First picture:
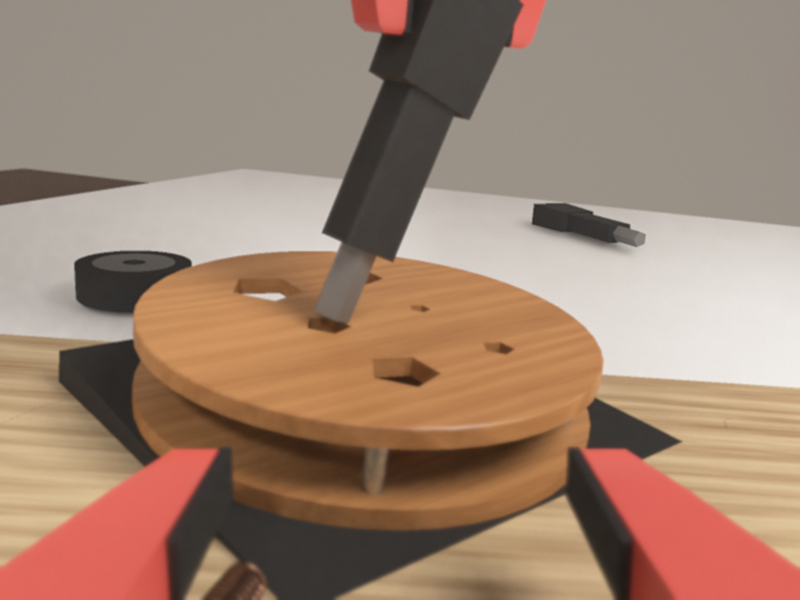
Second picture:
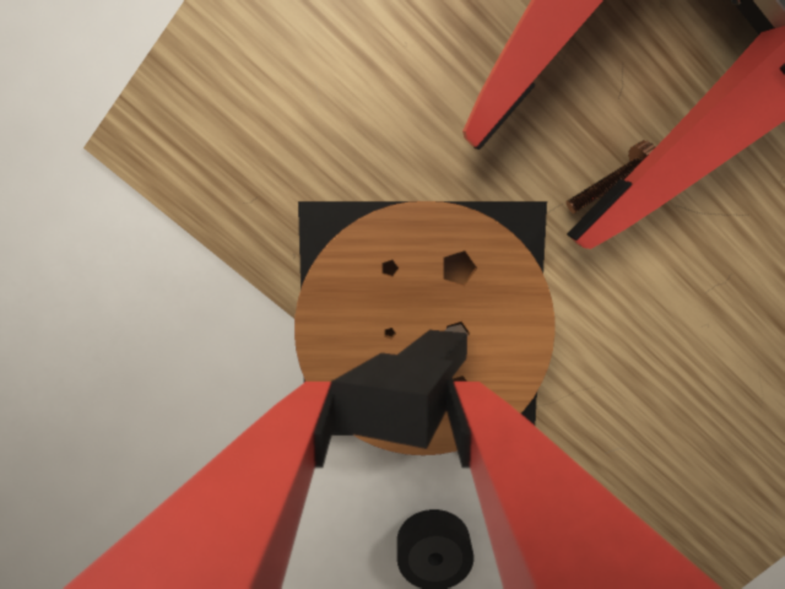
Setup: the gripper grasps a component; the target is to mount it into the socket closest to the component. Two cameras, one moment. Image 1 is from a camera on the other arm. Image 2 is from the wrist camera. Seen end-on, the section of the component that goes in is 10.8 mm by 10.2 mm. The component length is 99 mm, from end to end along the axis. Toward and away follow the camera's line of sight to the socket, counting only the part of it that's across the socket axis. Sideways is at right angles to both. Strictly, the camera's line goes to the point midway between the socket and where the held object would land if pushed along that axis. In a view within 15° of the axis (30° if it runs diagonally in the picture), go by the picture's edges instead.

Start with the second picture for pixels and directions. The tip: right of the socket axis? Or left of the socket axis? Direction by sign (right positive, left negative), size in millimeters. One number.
-0.1
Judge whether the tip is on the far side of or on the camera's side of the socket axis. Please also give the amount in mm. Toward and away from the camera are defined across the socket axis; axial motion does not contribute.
0.3 mm to the camera's side
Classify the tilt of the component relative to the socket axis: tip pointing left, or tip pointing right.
right
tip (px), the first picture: x=329, y=316
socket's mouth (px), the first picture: x=327, y=324
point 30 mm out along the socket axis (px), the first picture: x=337, y=218
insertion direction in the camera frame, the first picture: [-0.11, 0.94, 0.32]
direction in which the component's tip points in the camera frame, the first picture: [-0.38, 0.92, 0.06]
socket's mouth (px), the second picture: x=457, y=333
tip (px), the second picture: x=457, y=334
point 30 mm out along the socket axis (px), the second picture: x=467, y=350
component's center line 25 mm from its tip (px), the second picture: x=444, y=347
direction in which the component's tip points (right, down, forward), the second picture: [0.37, -0.15, 0.92]
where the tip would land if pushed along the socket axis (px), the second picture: x=456, y=333
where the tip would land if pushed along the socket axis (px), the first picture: x=328, y=324
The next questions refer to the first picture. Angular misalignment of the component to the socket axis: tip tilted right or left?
left
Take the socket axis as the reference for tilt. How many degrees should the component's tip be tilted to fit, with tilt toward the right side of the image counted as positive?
17°
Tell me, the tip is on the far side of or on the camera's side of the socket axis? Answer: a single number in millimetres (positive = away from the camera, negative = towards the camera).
0.0
